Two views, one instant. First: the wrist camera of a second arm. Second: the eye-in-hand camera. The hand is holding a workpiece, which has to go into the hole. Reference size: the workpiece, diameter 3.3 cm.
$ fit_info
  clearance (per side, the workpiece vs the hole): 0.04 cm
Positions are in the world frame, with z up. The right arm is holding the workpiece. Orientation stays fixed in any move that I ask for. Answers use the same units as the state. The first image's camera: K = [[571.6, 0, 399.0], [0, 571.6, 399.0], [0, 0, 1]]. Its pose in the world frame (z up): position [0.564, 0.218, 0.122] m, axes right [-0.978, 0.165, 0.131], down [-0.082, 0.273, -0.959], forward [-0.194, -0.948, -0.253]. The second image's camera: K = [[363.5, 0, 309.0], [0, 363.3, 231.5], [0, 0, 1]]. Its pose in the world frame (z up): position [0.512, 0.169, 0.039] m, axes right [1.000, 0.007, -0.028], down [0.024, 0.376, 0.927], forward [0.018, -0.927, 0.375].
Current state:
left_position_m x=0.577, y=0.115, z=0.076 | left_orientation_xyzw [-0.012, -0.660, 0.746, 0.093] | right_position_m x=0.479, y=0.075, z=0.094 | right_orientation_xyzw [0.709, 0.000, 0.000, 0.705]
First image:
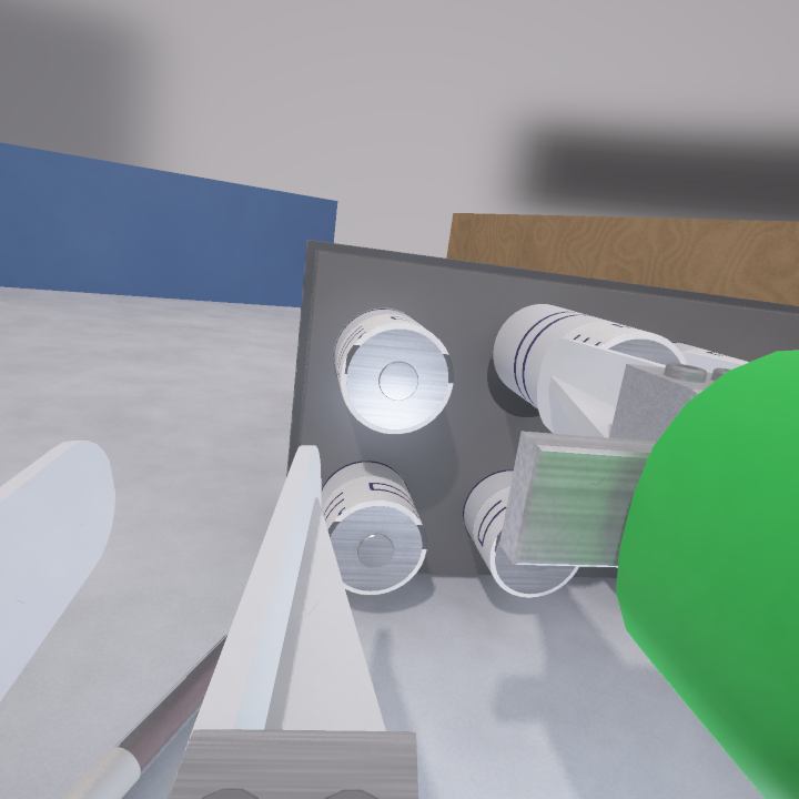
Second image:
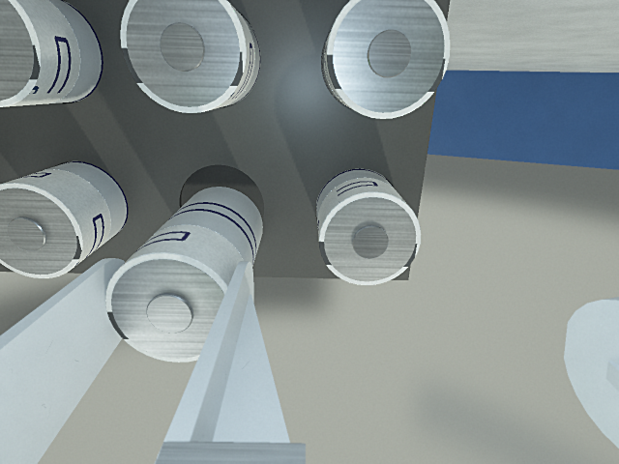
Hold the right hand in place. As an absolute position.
x=0.479, y=0.075, z=0.094
